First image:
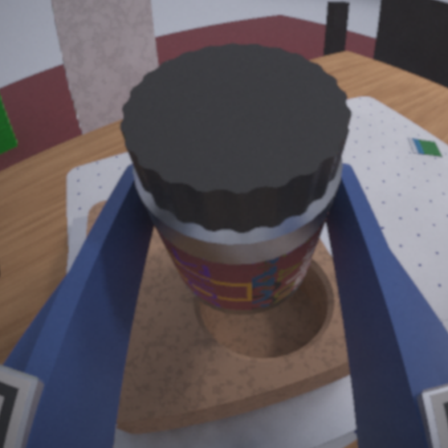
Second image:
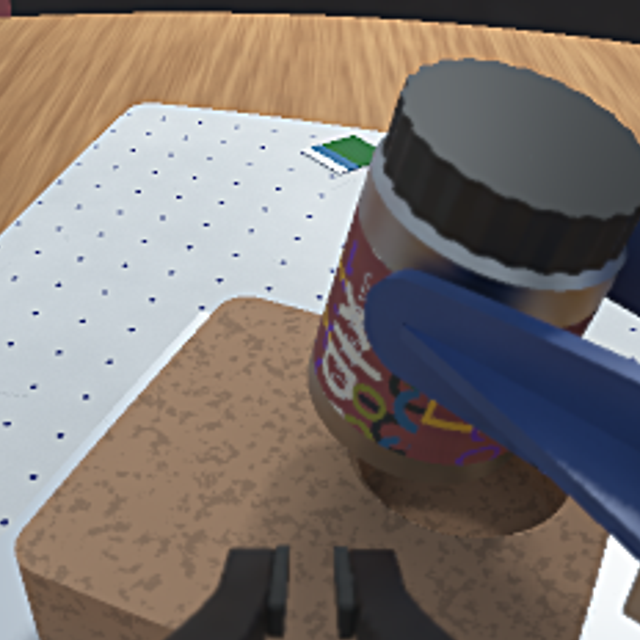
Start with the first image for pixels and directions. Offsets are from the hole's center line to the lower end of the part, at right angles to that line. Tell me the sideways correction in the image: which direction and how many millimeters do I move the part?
Right, 8 mm

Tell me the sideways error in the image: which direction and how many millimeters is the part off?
Left, 8 mm

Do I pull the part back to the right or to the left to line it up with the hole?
right

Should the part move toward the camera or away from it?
toward

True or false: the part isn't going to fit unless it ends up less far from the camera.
True

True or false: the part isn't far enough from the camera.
False

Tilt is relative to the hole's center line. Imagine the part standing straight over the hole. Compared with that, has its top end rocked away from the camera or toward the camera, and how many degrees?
Toward the camera, 13.3 degrees.

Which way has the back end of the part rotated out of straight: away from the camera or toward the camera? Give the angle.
Toward the camera, 13.3°
